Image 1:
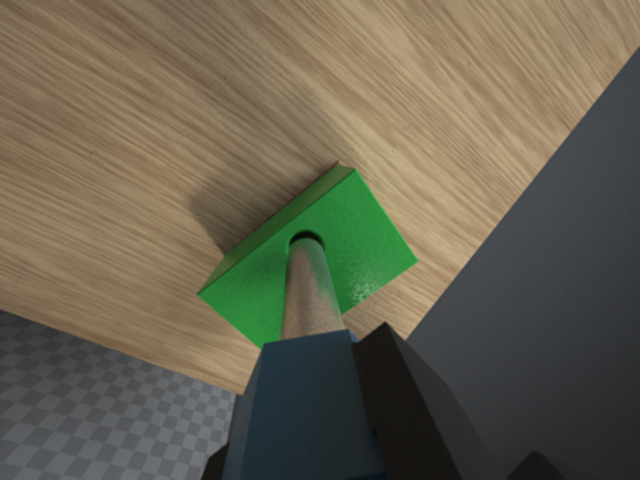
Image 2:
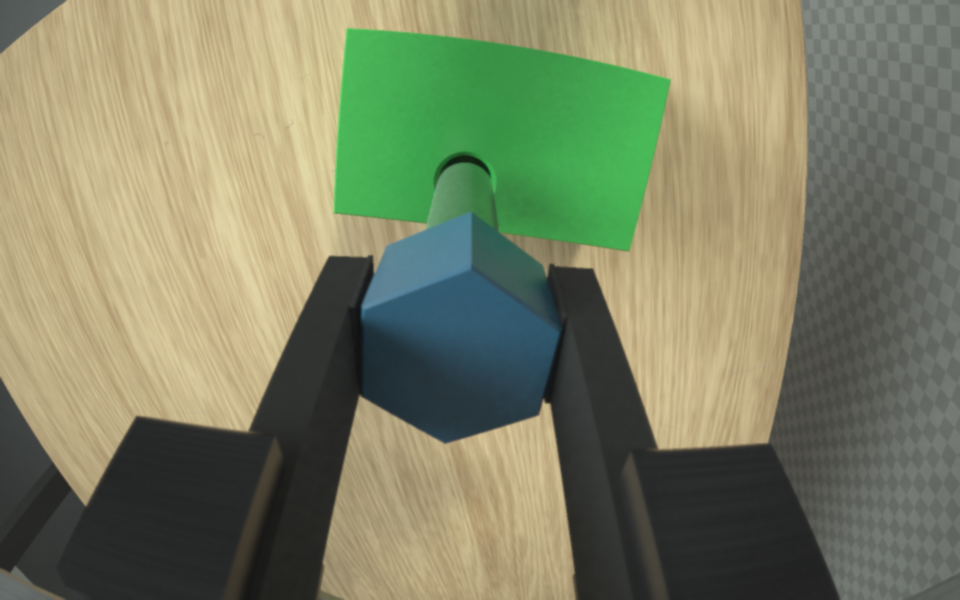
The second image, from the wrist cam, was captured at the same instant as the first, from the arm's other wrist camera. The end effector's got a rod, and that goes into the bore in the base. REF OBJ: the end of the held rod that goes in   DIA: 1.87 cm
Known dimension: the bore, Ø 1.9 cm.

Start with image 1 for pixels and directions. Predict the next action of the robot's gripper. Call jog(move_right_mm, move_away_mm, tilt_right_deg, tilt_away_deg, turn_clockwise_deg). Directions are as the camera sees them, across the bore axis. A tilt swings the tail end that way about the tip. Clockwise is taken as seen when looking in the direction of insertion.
jog(0.1, 0.0, 0, 0, 0)
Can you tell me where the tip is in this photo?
(305, 255)
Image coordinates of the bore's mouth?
(305, 248)
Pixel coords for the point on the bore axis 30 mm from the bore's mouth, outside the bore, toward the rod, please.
(307, 273)
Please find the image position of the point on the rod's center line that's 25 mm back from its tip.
(307, 279)
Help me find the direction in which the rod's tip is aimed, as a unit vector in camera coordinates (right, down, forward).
[-0.09, -0.33, 0.94]
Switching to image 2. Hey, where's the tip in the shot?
(464, 190)
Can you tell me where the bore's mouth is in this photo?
(465, 182)
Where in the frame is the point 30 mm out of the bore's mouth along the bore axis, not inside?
(463, 207)
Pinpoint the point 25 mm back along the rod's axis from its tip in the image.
(463, 213)
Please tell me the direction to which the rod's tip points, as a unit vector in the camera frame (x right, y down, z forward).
[-0.02, -0.47, 0.88]
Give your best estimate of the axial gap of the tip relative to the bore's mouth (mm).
10
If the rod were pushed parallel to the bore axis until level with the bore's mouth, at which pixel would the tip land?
(465, 182)
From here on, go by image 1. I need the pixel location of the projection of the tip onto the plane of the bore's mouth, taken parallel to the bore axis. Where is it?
(305, 248)
